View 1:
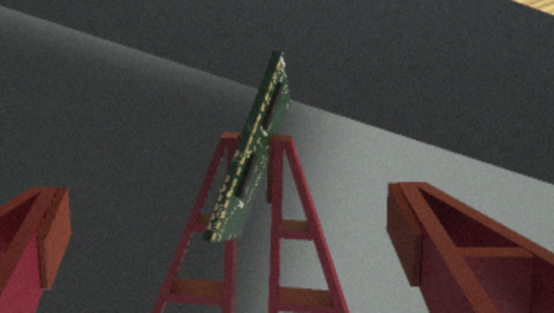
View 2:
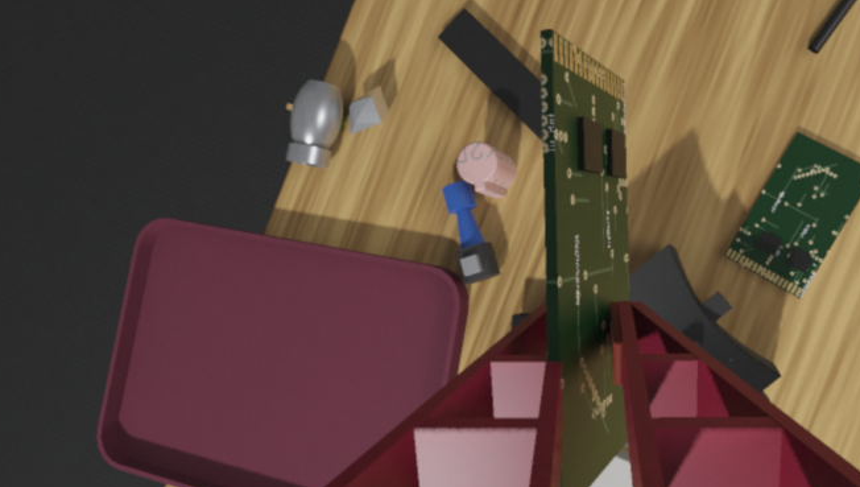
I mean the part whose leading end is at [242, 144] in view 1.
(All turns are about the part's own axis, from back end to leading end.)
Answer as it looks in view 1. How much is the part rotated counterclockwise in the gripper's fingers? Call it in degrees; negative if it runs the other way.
-18

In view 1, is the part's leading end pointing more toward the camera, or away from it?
Toward
